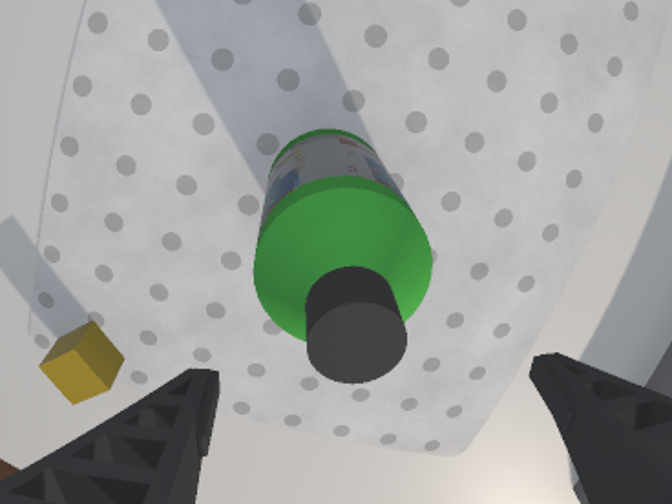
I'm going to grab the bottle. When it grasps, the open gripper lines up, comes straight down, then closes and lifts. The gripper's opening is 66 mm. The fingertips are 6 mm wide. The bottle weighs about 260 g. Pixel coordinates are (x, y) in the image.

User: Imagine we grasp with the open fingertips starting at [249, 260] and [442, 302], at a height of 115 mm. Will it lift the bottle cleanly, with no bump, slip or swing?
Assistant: Yes.
